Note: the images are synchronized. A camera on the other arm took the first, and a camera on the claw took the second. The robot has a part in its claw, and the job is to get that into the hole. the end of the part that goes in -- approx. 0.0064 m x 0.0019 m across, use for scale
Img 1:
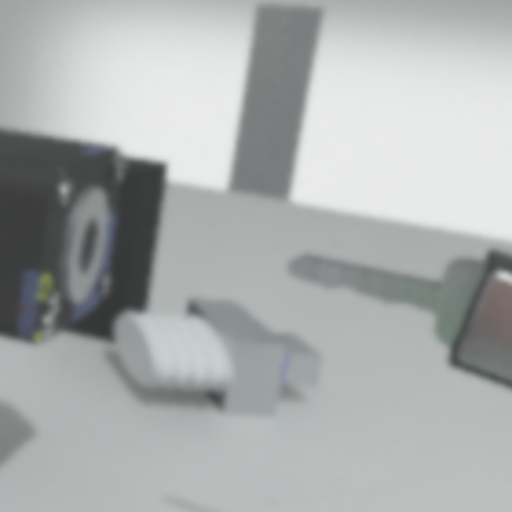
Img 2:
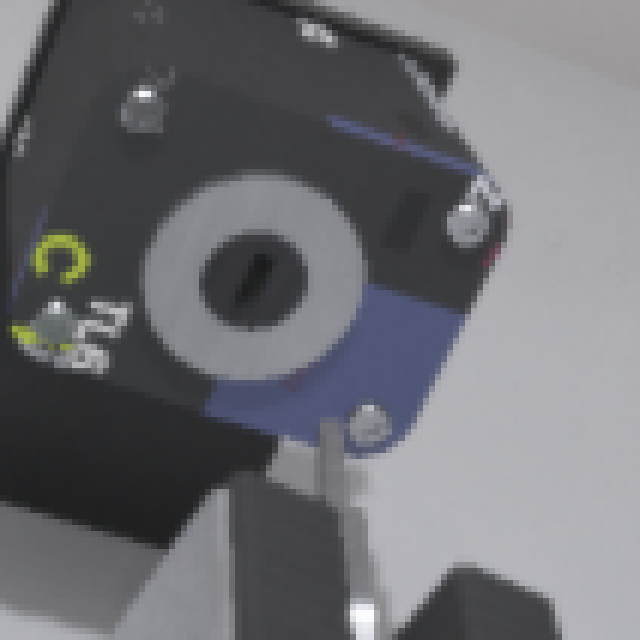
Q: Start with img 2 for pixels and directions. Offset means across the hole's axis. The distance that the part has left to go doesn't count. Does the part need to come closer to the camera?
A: No.
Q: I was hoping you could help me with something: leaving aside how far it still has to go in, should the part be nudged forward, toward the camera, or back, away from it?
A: back
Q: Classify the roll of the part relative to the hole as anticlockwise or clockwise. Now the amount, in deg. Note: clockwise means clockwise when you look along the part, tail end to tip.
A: Unclear from this view: somewhere between 0 deg and 28 deg anticlockwise. I'd look again from closer, or from another side.
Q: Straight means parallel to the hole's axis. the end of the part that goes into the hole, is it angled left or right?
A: right
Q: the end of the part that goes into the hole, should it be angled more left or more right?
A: left
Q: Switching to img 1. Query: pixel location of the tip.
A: (289, 266)
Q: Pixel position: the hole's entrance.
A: (88, 245)
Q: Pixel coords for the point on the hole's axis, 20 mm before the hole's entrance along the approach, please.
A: (180, 263)
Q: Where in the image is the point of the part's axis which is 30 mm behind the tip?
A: (451, 301)
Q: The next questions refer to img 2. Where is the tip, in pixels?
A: (327, 435)
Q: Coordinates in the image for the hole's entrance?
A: (254, 281)
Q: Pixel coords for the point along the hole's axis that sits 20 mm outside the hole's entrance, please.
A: (279, 362)
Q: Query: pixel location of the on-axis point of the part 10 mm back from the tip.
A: (330, 486)
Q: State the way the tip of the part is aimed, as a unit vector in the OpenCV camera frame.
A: [0.08, -0.35, 0.93]
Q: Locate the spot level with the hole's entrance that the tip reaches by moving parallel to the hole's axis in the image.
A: (267, 255)
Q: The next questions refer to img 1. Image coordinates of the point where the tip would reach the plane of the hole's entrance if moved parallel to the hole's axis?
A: (90, 230)
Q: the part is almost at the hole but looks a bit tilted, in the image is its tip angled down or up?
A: its tip is angled up.
